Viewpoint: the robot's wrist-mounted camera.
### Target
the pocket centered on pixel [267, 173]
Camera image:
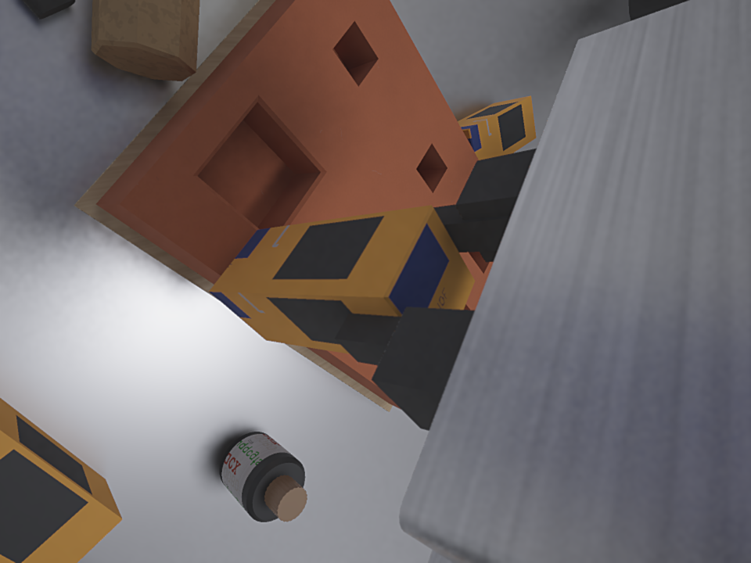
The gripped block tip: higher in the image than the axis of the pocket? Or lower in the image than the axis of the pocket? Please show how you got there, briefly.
Tip at (260, 285), pocket at (267, 173)
Gap along the axis ≈ 2.8 mm
Pushed straight in, it lands at (257, 284)
Its miss has a component of 111.5 px toward the bottom of the picture
Scale that way ≈ 2.55 px/mm
Offset = 111.5 / 2.55 = 43.7 mm
Final answer: Lower
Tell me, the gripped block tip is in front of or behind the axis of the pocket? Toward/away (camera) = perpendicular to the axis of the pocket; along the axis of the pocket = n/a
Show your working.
Tip at (260, 285), pocket at (267, 173)
Gap along the axis ≈ 2.8 mm
Pushed straight in, it lands at (257, 284)
Its miss has a component of 2.2 px toward the viewer
Scale that way ≈ 2.34 px/mm
Offset = 2.2 / 2.34 = 0.9 mm
Final answer: In front
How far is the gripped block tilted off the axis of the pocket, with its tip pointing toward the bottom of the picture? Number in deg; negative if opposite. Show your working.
Tip at (260, 285)
50 mm back along its center line: (351, 286)
If it were straight, that would be at (337, 309)
The difference has a component of 21.7 px toward the top of the picture
At about 3.18 px/mm, that's 21.7 / 3.18 = 6.8 mm
Its tail end leans asin(6.8 / 50) = 8° that way, so its tip points toward the bottom of the picture
Final answer: 8
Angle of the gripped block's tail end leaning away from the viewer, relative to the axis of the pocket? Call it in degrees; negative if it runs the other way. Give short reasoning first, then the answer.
Tip at (260, 285)
50 mm back along its center line: (351, 286)
If it were straight, that would be at (337, 309)
The difference has a component of 13.7 px away from the viewer
At about 2.52 px/mm, that's 13.7 / 2.52 = 5.4 mm
Its tail end leans asin(5.4 / 50) = 6° that way, so its tip points toward the viewer
Final answer: 6
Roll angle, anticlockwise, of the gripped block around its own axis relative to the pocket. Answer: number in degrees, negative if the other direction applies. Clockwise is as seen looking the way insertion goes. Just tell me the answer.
-7
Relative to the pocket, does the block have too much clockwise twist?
Yes.
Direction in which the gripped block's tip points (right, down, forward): [-0.76, 0.00, 0.66]
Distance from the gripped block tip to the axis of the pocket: 43.8 mm
